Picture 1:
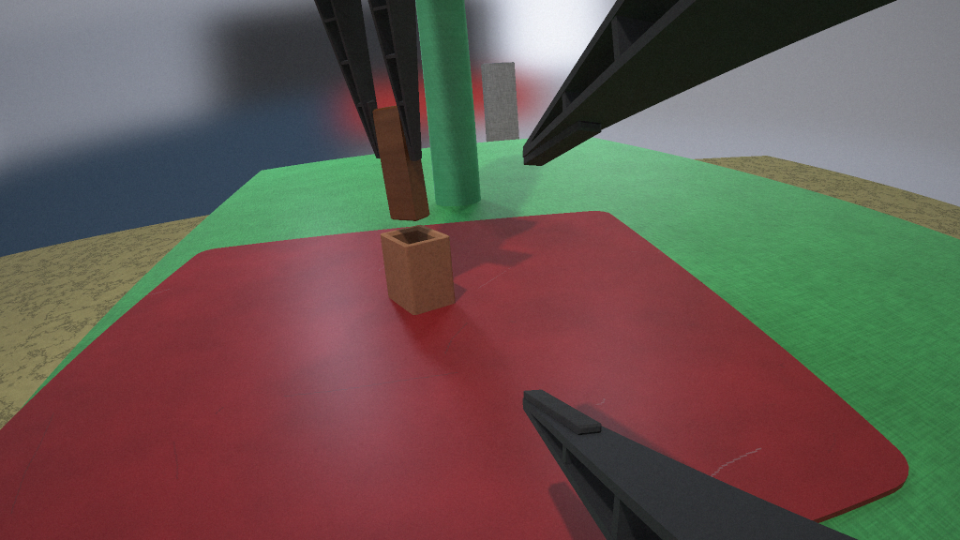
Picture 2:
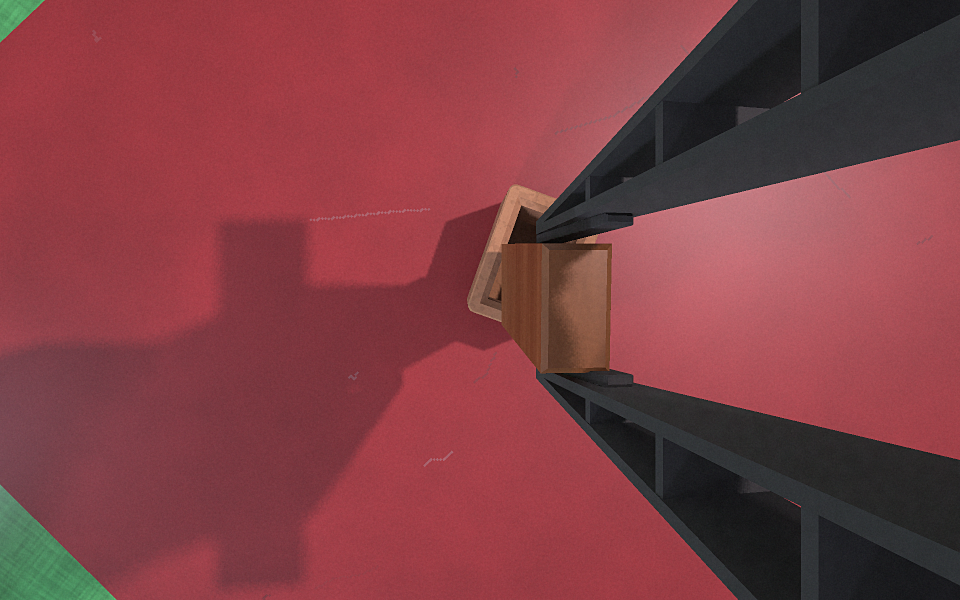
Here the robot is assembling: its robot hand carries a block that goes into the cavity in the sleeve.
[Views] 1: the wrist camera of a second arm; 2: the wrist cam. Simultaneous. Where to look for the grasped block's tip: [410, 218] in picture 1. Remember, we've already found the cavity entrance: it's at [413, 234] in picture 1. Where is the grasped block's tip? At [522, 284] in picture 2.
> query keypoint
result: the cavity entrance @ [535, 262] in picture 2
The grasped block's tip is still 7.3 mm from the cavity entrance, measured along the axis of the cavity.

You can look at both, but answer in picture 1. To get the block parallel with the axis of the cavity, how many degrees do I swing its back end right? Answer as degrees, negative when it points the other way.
+4
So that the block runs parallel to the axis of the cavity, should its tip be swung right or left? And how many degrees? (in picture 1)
4° left
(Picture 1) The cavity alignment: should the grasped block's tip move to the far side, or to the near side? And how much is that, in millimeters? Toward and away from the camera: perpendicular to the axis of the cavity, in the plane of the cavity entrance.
6 mm to the near side
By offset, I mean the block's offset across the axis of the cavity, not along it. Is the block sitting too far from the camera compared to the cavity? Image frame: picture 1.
Yes
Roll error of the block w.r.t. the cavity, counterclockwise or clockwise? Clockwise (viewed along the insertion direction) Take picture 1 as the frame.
counterclockwise
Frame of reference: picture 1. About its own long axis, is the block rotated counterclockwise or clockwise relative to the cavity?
counterclockwise
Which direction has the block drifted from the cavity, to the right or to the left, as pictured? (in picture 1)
It has drifted to the left.
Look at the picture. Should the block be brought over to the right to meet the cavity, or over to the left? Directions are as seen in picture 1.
right
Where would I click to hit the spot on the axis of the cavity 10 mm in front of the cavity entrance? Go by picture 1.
[411, 215]
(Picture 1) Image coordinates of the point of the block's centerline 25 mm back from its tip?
[402, 171]
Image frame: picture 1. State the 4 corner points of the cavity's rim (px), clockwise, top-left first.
[389, 233], [417, 227], [438, 236], [409, 242]
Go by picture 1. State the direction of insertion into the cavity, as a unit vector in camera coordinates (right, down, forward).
[0.07, 0.94, 0.34]
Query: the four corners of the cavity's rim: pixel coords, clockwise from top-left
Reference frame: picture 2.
[521, 204], [582, 226], [549, 320], [488, 299]
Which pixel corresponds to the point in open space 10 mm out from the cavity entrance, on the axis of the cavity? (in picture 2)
[540, 262]
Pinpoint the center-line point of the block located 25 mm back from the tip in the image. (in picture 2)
[539, 291]
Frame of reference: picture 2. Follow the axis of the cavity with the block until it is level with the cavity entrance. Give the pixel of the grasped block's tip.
[519, 283]
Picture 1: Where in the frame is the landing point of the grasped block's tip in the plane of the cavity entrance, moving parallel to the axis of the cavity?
[411, 231]
